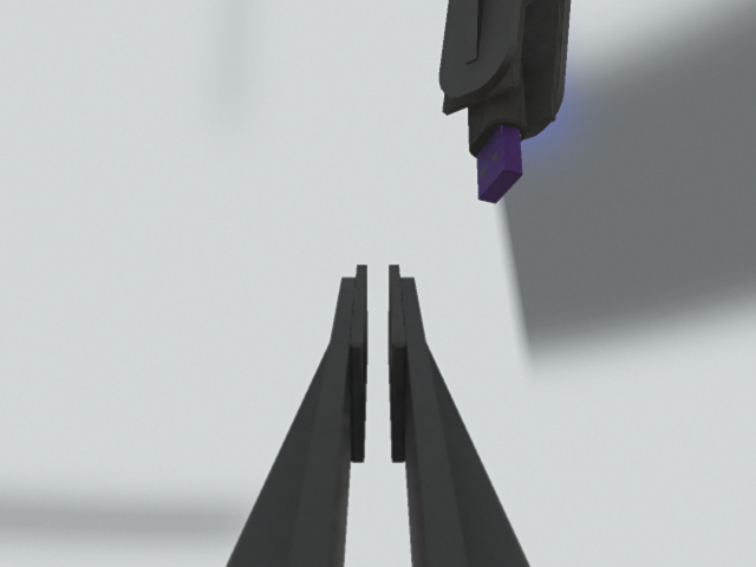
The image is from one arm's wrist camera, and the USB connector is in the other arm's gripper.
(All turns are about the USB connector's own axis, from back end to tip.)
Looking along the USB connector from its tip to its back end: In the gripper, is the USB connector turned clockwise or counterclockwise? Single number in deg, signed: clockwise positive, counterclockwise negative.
-26

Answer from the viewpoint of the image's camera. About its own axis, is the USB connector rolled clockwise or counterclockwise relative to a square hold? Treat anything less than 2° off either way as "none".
counterclockwise

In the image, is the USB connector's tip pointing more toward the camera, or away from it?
toward
